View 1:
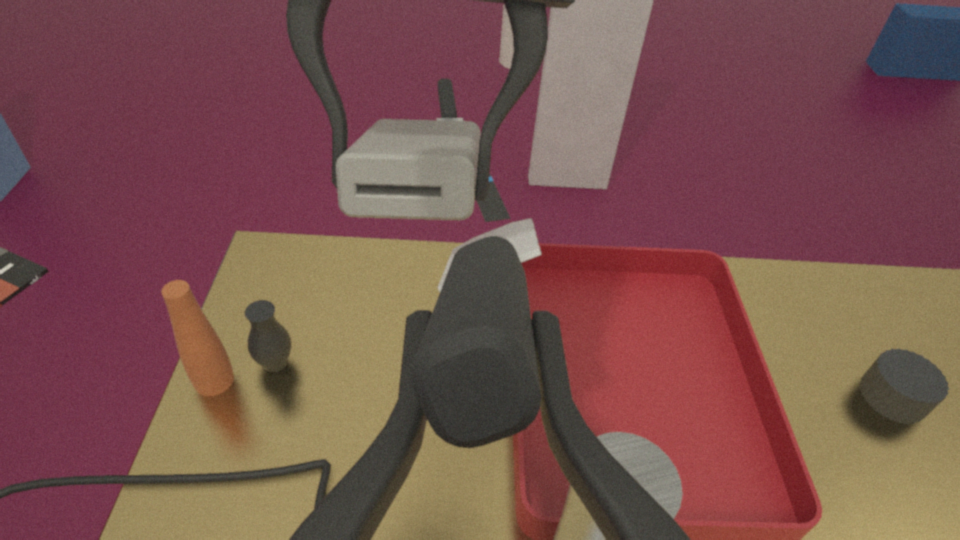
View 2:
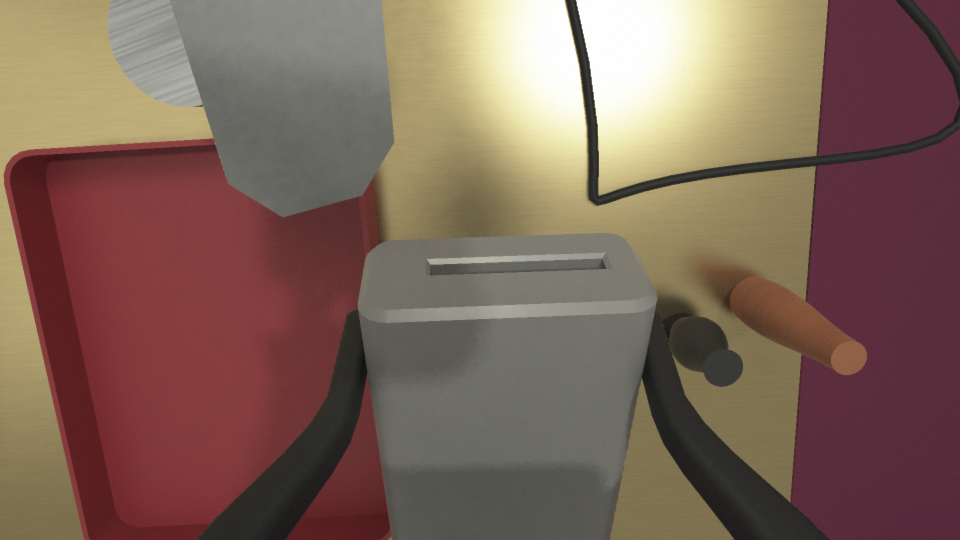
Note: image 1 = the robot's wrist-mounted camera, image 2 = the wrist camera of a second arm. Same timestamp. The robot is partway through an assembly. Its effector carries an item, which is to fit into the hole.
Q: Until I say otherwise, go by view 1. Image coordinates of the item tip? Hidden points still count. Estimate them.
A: (493, 231)
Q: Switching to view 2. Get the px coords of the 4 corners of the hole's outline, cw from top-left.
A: (430, 261), (602, 255), (607, 266), (430, 272)
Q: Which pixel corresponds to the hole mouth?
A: (518, 263)
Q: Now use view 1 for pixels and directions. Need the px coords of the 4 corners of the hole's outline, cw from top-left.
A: (355, 185), (440, 187), (440, 197), (356, 194)
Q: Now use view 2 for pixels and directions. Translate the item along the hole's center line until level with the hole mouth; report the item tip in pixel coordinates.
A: (327, 235)
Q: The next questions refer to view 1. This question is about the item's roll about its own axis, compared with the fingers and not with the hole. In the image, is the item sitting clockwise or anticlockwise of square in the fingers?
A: anticlockwise
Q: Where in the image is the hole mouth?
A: (398, 191)
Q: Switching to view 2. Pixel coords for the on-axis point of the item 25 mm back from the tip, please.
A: (290, 41)
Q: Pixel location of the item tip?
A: (322, 204)
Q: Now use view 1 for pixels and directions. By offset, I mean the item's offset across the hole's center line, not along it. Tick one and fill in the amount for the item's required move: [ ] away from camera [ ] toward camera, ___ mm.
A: Toward camera, 2.5 mm
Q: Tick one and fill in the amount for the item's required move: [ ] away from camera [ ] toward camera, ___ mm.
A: Toward camera, 2.5 mm
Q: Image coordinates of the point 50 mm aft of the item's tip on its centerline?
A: (488, 272)
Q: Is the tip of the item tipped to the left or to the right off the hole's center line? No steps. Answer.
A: Right
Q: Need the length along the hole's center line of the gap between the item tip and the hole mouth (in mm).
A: 5.3 mm
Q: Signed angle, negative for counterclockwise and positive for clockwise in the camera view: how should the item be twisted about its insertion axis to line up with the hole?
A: 24°
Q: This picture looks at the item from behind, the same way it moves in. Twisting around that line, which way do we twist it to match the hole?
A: Clockwise.
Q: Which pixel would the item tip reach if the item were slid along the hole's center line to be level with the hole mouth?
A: (493, 225)
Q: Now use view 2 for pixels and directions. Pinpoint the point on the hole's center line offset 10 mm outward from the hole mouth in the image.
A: (520, 201)
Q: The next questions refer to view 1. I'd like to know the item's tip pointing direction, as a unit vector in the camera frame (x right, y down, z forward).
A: [0.04, -0.24, 0.97]
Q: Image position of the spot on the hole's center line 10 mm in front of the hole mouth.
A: (392, 201)
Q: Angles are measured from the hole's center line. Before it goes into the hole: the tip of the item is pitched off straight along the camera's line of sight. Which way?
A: Away from the lens
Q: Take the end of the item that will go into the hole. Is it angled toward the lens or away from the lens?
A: Away from the lens
